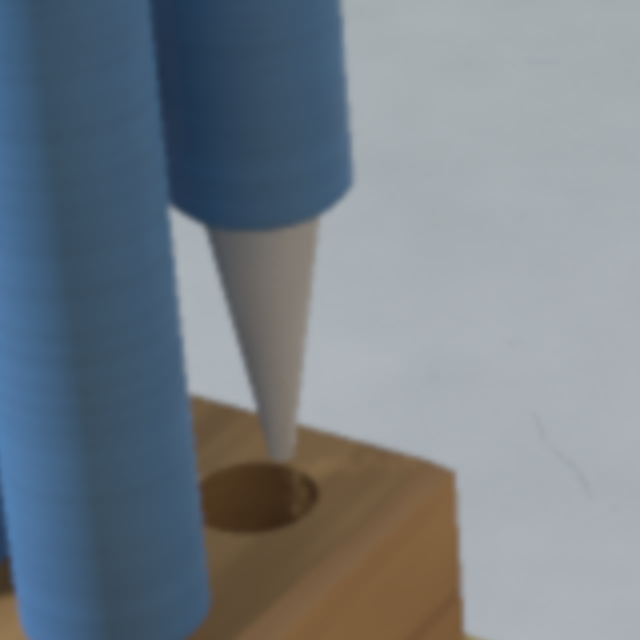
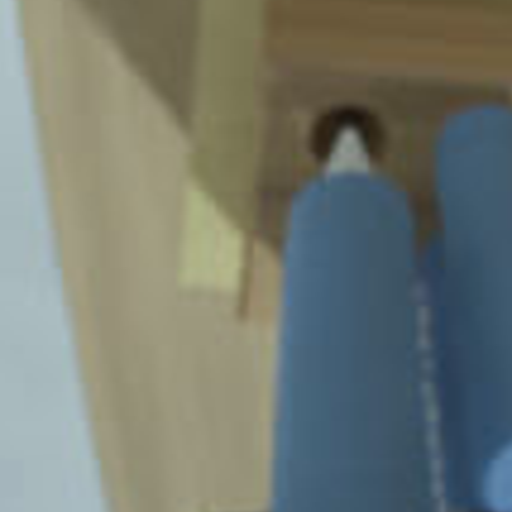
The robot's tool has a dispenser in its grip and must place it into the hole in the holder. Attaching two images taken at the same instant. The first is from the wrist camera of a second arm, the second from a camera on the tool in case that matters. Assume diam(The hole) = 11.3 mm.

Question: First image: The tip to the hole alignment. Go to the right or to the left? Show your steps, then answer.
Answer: Tip at [281, 454], hole at [253, 497]
Gap along the axis ≈ 5.0 mm
Pushed straight in, it lands at [286, 504]
Its miss has a component of 32.0 px to the right
Scale that way ≈ 11.73 px/mm
Offset = 32.0 / 11.73 = 2.7 mm
Final answer: left
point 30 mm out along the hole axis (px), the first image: [224, 182]
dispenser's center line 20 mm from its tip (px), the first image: [264, 244]
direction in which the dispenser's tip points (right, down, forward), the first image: [0.09, 0.91, 0.42]
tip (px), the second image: [348, 135]
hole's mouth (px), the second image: [348, 139]
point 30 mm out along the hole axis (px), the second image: [350, 242]
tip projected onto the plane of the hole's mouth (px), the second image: [348, 119]
